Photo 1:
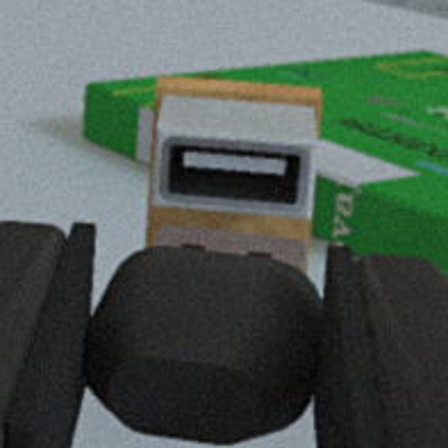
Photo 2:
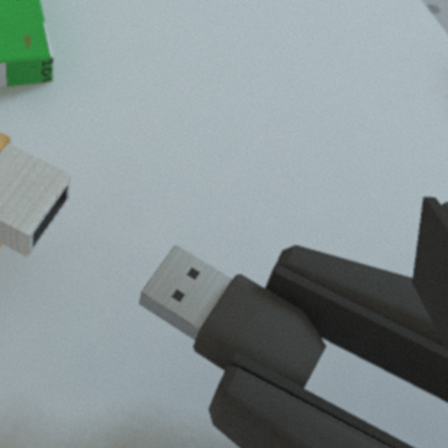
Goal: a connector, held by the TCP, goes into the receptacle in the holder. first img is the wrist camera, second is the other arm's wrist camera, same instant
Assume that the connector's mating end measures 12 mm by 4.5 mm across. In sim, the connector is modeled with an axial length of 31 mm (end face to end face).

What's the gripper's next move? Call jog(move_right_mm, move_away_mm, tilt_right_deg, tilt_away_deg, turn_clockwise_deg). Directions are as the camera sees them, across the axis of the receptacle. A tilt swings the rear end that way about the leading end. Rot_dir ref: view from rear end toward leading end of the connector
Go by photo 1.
jog(0.0, -0.9, 5, 0, 0)
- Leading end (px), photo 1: (231, 256)
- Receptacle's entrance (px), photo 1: (233, 174)
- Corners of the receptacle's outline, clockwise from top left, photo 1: (169, 143), (301, 154), (297, 205), (166, 193)
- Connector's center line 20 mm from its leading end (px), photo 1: (203, 343)
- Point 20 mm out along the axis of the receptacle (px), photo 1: (231, 237)
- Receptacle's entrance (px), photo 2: (50, 215)
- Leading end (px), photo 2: (156, 273)
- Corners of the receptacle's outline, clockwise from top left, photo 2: (67, 184), (66, 199), (32, 248), (32, 233)
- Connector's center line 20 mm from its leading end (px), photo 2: (256, 335)
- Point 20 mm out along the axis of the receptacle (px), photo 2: (146, 265)
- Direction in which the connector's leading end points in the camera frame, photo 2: [-0.82, -0.45, 0.35]
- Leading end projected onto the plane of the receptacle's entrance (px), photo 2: (50, 218)
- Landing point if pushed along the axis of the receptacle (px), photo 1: (233, 183)
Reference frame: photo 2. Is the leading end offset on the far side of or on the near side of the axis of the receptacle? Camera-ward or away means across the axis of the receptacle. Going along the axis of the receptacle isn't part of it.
Far side
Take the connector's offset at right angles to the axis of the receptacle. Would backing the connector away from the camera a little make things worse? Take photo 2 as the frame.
Yes
